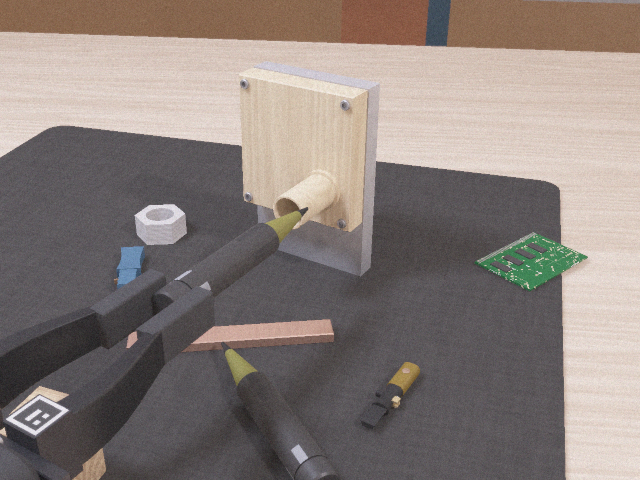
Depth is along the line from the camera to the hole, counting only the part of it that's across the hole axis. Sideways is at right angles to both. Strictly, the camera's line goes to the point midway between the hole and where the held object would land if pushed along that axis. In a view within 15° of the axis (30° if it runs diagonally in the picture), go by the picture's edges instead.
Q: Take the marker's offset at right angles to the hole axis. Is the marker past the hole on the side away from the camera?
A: No
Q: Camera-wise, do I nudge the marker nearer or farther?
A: farther
